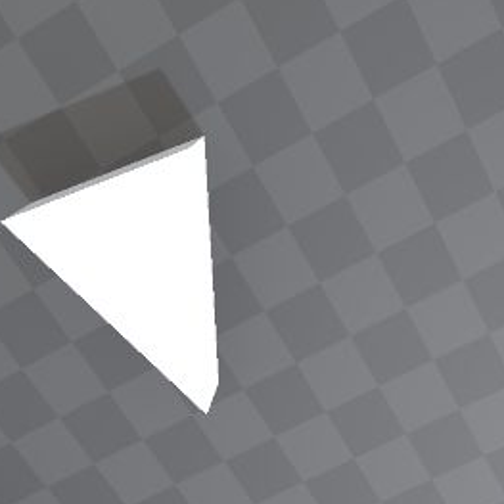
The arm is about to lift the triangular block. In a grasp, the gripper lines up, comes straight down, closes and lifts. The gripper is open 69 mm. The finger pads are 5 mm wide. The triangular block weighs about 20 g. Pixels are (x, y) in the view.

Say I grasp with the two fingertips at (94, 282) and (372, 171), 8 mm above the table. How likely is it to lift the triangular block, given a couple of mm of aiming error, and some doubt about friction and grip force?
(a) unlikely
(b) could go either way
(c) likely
b
